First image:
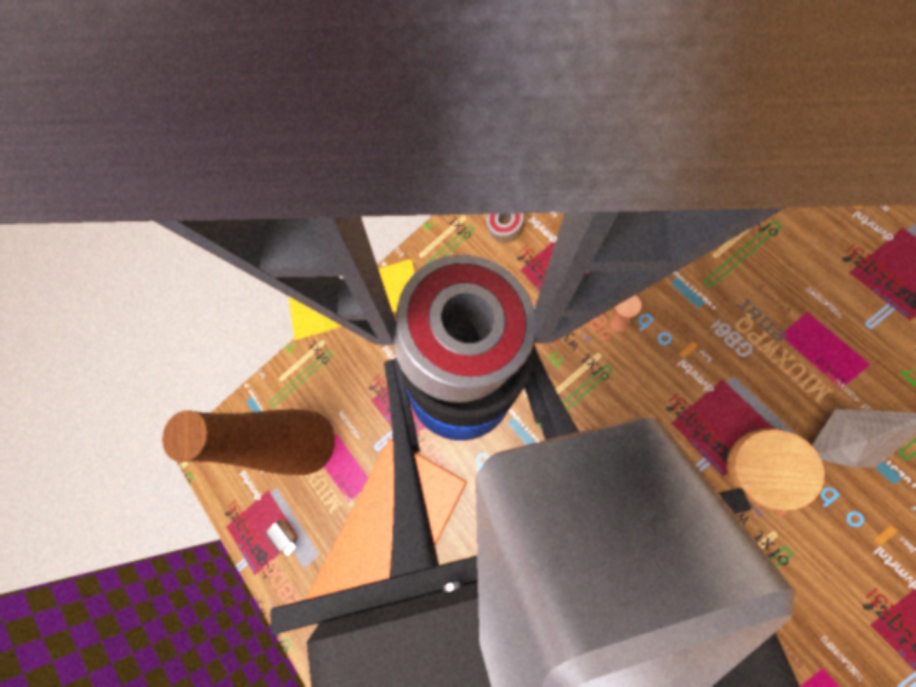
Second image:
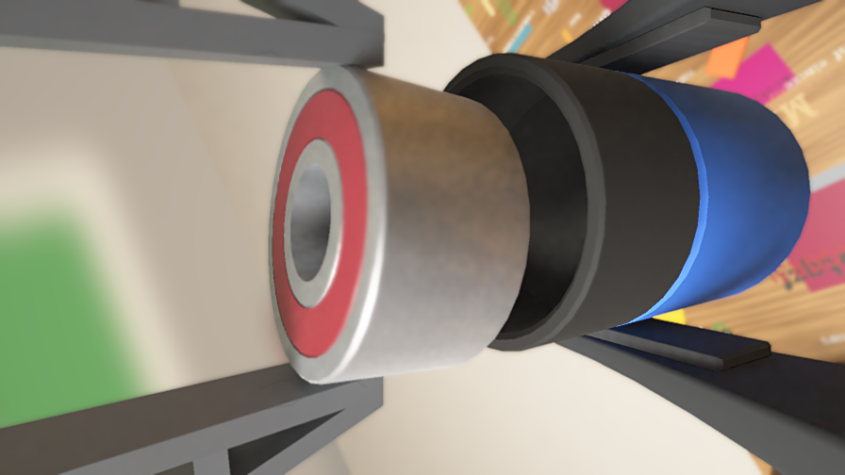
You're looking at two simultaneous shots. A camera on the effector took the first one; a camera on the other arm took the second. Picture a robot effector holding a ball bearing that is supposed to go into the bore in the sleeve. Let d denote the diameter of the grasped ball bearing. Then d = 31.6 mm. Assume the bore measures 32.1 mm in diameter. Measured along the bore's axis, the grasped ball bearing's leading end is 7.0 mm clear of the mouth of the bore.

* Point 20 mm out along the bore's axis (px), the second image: (327, 213)
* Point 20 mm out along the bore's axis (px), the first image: (470, 319)
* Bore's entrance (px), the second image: (479, 206)
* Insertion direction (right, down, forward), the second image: [0.86, -0.07, 0.51]
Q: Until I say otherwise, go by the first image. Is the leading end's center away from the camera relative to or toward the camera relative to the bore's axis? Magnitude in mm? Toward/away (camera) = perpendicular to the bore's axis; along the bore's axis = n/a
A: Toward, 0.4 mm
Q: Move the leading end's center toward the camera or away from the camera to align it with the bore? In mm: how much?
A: Away, 0.4 mm
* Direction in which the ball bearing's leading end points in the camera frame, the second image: [0.84, 0.05, 0.55]
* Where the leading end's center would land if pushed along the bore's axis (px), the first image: (456, 349)
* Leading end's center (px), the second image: (431, 231)
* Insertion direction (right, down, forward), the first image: [-0.01, 0.30, 0.95]
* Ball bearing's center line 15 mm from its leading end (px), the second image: (310, 222)
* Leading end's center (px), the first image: (456, 340)
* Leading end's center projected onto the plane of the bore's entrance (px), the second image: (478, 228)
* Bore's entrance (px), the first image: (466, 348)
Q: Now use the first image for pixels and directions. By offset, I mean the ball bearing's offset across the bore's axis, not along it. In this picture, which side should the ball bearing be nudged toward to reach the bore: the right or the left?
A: It should be nudged toward the right.
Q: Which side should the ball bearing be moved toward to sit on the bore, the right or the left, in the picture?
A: right
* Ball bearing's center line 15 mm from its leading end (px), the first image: (467, 318)
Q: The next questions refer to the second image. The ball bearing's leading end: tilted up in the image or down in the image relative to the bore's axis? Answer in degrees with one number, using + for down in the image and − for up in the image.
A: +7
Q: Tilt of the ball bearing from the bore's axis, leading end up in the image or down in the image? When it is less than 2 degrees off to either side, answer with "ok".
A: Down
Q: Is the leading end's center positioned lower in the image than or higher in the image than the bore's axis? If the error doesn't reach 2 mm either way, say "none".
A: Lower
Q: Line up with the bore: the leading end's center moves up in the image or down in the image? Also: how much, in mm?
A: Up, 2.7 mm
